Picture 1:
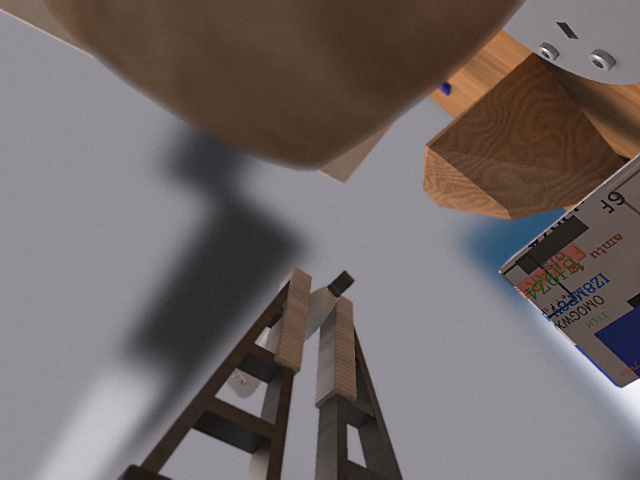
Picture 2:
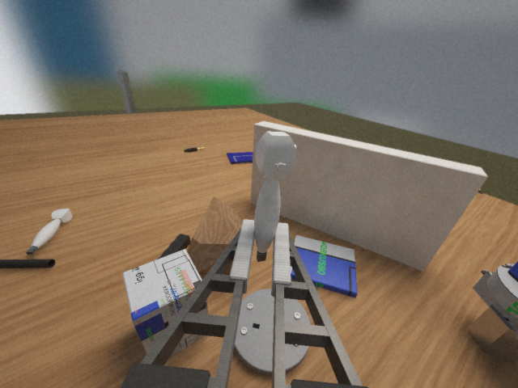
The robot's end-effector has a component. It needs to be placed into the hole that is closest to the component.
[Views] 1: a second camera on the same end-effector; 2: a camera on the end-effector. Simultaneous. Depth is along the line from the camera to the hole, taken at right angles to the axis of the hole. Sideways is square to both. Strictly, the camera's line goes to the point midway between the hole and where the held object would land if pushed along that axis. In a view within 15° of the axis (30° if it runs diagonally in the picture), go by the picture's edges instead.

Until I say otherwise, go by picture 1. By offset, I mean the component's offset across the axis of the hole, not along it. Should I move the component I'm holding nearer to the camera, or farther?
I should move it farther.

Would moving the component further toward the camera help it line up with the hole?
No

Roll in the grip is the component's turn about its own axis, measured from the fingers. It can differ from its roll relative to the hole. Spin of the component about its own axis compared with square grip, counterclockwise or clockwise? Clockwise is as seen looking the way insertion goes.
Counterclockwise

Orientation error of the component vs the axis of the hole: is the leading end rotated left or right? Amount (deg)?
3° right

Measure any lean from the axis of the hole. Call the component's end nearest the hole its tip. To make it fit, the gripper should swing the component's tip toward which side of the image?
Left

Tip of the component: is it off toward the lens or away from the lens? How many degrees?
Toward the lens, 2°

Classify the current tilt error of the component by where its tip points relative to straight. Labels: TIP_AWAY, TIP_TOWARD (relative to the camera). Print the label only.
TIP_TOWARD

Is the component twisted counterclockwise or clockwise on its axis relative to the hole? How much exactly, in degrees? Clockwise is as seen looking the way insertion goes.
Can't tell exactly from this view: somewhere between 13° counterclockwise and 41° counterclockwise. I'd look again from closer, or from another side.
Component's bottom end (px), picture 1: (348, 276)
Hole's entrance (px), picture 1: (567, 30)
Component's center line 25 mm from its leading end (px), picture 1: (290, 330)
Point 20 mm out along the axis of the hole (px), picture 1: (480, 123)
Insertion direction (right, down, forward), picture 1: [0.59, -0.69, -0.42]
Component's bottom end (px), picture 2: (260, 259)
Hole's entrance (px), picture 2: (256, 325)
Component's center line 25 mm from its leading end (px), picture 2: (267, 213)
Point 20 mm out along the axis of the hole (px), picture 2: (257, 307)
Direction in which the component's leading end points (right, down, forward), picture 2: [-0.11, 0.87, 0.48]
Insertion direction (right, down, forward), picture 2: [-0.08, 0.85, 0.52]
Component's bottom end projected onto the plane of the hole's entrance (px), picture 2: (254, 333)
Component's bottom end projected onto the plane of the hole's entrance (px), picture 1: (584, 32)

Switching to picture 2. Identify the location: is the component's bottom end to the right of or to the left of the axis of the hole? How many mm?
0.7 mm left

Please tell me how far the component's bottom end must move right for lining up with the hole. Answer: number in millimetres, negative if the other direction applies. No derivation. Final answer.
0.7
